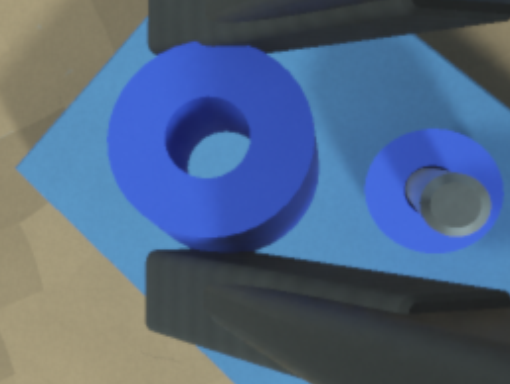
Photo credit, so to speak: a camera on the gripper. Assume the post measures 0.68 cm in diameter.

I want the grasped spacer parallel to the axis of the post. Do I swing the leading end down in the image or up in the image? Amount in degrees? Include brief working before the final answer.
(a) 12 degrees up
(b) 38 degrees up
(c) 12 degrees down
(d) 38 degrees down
Leading end at (225, 167)
10 mm back along its center line: (213, 148)
If it were straight, that would be at (210, 168)
The difference has a component of 20.3 px up in the image
At about 10.21 px/mm, that's 20.3 / 10.21 = 2.0 mm
Its tail end leans asin(2.0 / 10) = 12° that way, so its leading end points down in the image
So: a
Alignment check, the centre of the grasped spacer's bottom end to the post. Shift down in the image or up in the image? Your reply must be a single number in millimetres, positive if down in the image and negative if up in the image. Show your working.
Leading end at (225, 167), post at (455, 205)
Gap along the axis ≈ 8.5 mm
Pushed straight on, it lands at (235, 166)
Its miss has a component of 36.0 px up in the image
Scale that way ≈ 9.06 px/mm
Offset = 36.0 / 9.06 = 4.0 mm
So: +4.0
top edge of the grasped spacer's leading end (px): (227, 82)
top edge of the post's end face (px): (455, 182)
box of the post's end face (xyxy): [430, 182, 481, 227]
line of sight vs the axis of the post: 4 degrees
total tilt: 12 degrees
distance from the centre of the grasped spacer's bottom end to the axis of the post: 22.9 mm
